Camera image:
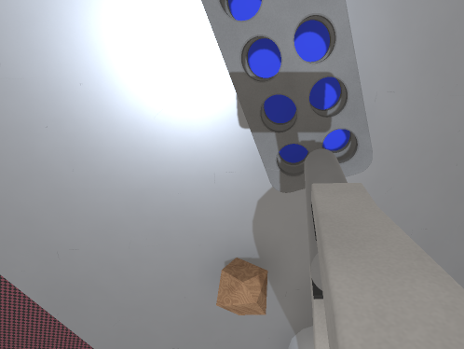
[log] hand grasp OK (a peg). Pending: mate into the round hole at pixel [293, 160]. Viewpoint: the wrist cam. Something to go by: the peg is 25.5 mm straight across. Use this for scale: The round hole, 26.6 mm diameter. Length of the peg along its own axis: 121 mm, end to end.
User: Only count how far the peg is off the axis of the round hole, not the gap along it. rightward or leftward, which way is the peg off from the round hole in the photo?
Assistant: rightward
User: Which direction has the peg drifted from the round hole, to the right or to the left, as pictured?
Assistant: It has drifted to the right.
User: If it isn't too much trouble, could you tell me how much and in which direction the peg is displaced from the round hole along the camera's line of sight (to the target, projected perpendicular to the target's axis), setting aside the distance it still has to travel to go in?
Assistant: 4.1 mm away from the camera
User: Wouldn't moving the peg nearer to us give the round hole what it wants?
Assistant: Yes
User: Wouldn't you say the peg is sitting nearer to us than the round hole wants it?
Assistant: No
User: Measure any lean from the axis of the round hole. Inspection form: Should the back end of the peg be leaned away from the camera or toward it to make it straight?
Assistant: The back end should be leaned 3° away from the camera.
